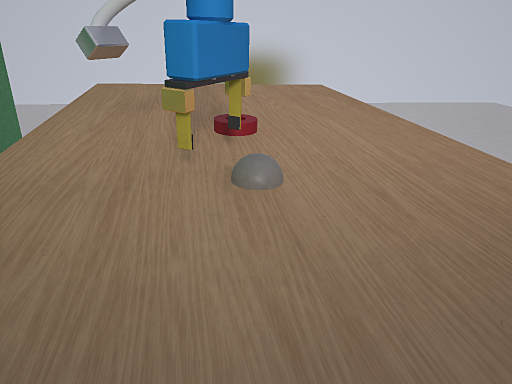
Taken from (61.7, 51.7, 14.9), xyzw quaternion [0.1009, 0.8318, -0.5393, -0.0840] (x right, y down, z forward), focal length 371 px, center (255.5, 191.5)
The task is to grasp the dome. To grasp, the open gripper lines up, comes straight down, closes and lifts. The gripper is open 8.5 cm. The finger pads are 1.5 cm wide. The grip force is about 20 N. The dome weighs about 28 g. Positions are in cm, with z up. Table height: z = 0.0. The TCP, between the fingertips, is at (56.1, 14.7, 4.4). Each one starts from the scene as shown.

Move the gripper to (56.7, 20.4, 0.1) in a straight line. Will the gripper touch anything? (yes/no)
yes

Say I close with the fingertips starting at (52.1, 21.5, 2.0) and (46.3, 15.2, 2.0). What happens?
The fingers miss it, and close on air.

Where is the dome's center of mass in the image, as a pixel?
(257, 170)

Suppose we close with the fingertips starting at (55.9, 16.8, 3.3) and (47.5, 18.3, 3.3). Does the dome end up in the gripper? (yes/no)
no

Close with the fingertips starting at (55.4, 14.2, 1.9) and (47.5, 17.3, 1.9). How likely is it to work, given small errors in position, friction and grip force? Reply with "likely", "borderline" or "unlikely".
unlikely

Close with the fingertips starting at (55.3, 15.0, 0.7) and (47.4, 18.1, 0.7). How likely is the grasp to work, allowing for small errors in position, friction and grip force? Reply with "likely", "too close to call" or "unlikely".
likely
